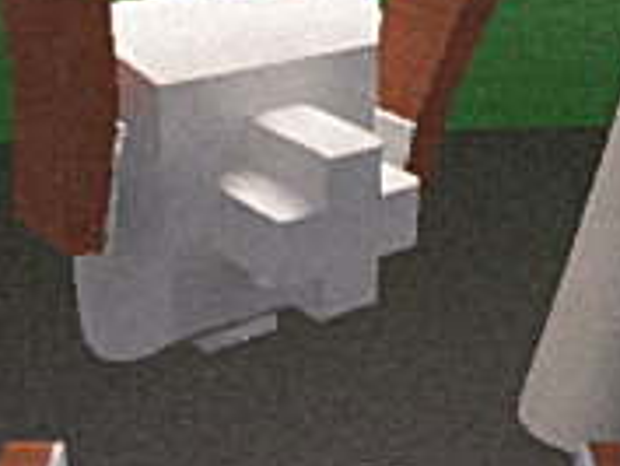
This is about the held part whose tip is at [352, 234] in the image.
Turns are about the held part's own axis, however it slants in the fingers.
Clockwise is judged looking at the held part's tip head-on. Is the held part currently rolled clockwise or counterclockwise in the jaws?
Counterclockwise

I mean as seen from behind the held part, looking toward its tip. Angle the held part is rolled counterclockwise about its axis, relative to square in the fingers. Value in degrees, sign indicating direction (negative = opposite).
-12

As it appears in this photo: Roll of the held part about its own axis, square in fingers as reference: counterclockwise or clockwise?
Counterclockwise

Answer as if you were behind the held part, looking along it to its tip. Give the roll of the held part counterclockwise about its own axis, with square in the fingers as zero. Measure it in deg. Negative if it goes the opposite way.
-12
